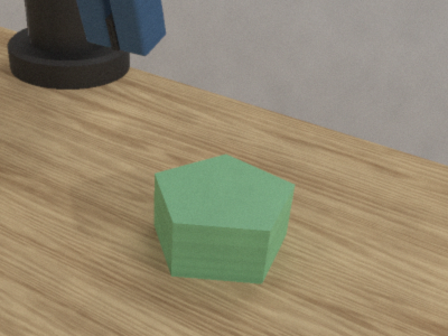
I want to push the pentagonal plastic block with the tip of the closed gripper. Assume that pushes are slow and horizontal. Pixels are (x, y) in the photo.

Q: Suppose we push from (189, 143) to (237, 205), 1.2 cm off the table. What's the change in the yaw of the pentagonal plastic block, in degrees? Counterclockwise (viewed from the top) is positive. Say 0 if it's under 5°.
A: -33
